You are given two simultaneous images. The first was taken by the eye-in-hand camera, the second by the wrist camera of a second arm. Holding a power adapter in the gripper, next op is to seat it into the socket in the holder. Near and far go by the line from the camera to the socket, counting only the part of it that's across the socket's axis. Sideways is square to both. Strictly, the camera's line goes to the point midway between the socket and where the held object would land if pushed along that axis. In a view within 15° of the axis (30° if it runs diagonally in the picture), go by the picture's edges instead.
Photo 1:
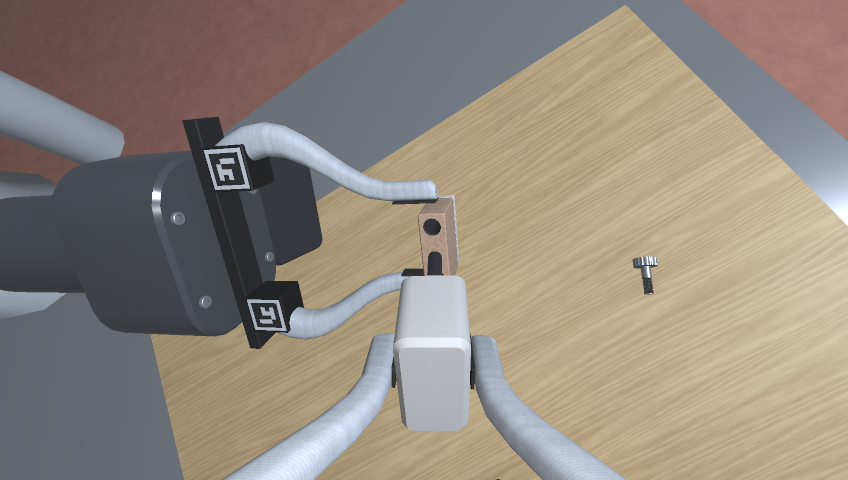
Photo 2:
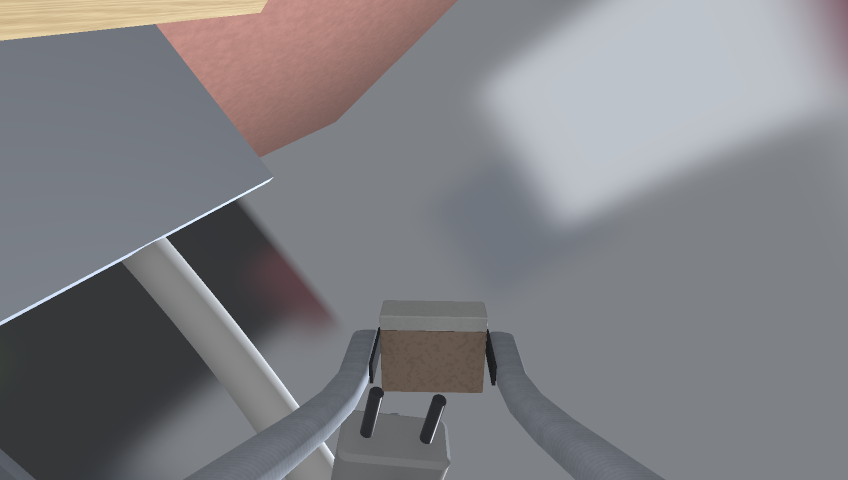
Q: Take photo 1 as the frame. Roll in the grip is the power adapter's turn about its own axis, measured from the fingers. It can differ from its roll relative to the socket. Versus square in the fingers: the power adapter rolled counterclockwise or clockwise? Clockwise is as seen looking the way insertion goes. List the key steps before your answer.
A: Across its tip, its midline runs from (429, 279) to (441, 278)
Square in the fingers, that would run from (429, 278) to (441, 279)
So it's rolled about 2° counterclockwise
So: counterclockwise
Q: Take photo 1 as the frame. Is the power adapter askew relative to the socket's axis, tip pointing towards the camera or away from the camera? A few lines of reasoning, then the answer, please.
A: Tip at (435, 279)
30 mm back along its center line: (434, 349)
If it were straight, that would be at (415, 330)
The difference has a component of 12.4 px away from the camera
At about 3.07 px/mm, that's 12.4 / 3.07 = 4.0 mm
Its back end leans asin(4.0 / 30) = 8° that way, so its tip points towards the camera
So: towards
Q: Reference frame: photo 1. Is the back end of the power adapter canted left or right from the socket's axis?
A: right
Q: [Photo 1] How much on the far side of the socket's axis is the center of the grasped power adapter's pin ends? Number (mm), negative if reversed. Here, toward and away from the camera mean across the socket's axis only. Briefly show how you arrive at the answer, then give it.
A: Photo 1: tip at (435, 279), socket at (434, 253)
Photo 2: tip at (408, 395), socket at (432, 382)
Let g be the gap along the axis, d the offset away from photo 1's camera, and s the offset to the right in photo 1
s ≈ 3.8 mm
In photo 1 it looks 7.5 mm out along the axis: 0.43 g + 0.9 d - 0.03 s = 7.5
In photo 2 it looks 3.7 mm out along the axis: 0.78 g + 0.28 d - 0.56 s = 3.7
Solving: g = 5.4 mm, d = 5.9 mm
So: 5.9
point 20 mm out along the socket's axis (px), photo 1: (421, 280)
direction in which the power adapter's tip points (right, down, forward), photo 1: [0.02, -0.55, 0.83]
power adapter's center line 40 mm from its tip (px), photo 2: (384, 475)
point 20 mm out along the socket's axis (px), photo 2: (431, 436)
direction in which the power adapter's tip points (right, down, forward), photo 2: [0.24, -0.86, -0.45]
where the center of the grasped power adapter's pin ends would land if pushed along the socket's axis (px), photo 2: (408, 380)
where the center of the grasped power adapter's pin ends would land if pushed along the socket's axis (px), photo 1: (438, 271)
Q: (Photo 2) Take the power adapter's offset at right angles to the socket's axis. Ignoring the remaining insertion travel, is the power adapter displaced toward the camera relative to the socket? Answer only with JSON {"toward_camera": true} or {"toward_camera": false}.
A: {"toward_camera": false}
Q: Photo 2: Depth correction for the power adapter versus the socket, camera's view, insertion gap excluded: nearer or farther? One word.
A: nearer
